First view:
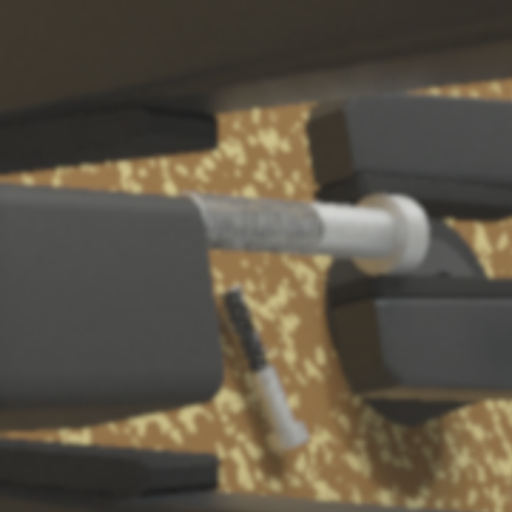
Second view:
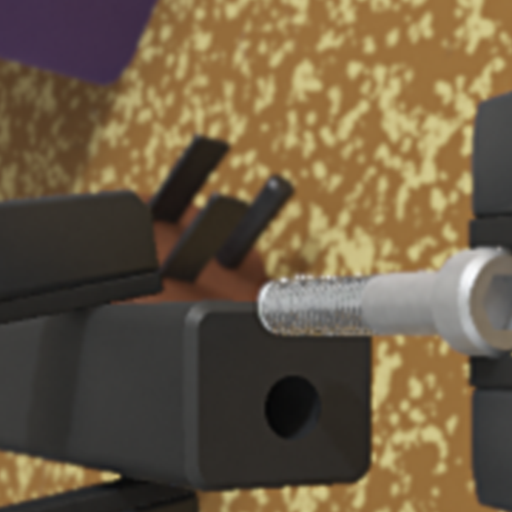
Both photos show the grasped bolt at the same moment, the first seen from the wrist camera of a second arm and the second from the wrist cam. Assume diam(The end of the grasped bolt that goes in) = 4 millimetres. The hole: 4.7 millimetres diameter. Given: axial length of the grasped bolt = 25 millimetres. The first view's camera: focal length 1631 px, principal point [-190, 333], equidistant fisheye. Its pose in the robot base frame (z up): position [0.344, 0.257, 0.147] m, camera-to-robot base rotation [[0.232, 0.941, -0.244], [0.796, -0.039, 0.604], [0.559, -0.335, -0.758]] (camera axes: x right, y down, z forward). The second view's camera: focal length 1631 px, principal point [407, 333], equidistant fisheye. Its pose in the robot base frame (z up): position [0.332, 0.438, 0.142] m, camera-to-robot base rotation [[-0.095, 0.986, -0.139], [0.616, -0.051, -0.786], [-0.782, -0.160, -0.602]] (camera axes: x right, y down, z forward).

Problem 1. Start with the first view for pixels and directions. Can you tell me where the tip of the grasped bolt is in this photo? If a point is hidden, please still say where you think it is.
[182, 220]
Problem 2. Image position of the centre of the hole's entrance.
[134, 331]
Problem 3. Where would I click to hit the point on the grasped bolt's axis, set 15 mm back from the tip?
[319, 230]
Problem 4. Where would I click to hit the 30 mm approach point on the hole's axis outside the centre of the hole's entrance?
[399, 332]
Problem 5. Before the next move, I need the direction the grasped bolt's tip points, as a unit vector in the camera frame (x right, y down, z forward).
[-0.84, 0.00, -0.55]
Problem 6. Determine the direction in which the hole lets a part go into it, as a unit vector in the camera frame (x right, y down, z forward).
[-0.84, 0.00, -0.54]
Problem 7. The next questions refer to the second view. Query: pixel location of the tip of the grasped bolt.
[281, 307]
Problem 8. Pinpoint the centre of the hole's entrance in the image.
[293, 407]
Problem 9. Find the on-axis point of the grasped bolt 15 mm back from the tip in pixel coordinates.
[403, 304]
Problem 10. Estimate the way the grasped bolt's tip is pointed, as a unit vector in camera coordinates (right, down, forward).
[-0.57, 0.00, 0.82]
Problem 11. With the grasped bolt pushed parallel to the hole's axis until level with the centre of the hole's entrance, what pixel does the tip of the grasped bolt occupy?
[259, 307]
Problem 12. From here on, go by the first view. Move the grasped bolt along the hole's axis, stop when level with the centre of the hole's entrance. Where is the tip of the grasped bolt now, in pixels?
[148, 217]
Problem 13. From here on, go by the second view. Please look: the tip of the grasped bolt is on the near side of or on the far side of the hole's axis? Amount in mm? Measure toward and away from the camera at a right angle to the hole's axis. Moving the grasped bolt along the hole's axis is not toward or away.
Near side, 3.0 mm
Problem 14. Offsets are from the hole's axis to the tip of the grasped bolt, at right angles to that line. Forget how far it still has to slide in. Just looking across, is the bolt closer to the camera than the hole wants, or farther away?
closer
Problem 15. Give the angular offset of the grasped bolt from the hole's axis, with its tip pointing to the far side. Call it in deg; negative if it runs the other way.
-1
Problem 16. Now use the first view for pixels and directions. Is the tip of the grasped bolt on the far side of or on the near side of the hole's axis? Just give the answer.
Near side
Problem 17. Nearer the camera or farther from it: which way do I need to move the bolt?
Farther from it.
